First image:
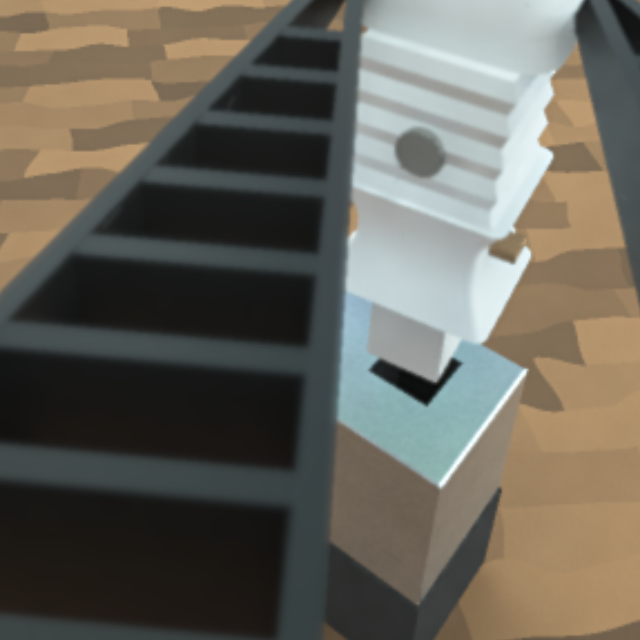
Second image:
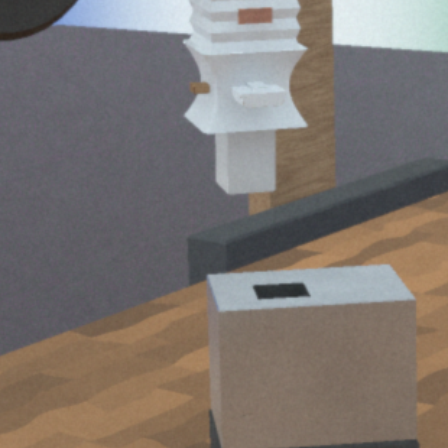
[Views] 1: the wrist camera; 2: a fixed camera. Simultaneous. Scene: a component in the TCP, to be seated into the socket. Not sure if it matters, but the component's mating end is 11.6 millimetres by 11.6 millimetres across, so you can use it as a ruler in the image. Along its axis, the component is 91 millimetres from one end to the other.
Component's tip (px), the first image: (416,344)
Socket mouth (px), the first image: (415,366)
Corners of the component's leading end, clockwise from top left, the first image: (398,309), (462,335), (435,382), (368,353)
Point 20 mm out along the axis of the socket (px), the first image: (427,286)
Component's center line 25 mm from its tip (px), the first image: (435,218)
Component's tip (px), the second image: (245,187)
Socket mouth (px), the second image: (281,290)
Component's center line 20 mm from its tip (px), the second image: (244,105)
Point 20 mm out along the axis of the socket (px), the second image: (278,208)
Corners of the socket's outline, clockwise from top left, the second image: (251,285), (303,282), (311,296), (257,299)
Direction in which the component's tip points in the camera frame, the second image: [0.01, 0.97, 0.26]
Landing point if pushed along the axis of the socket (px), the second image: (248,276)
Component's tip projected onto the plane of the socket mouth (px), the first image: (402,436)
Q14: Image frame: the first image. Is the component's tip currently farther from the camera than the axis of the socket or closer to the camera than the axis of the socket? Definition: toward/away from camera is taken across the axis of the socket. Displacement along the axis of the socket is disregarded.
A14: Closer
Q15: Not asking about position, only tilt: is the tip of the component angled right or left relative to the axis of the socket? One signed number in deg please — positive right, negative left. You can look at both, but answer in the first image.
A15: 0
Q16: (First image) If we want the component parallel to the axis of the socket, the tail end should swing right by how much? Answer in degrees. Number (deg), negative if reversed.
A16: 0
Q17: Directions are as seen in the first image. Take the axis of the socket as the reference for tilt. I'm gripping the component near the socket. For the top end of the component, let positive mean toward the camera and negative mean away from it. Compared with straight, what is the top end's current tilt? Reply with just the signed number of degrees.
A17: -2
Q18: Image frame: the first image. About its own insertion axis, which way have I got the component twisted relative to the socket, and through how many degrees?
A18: Counterclockwise, through 9 degrees.
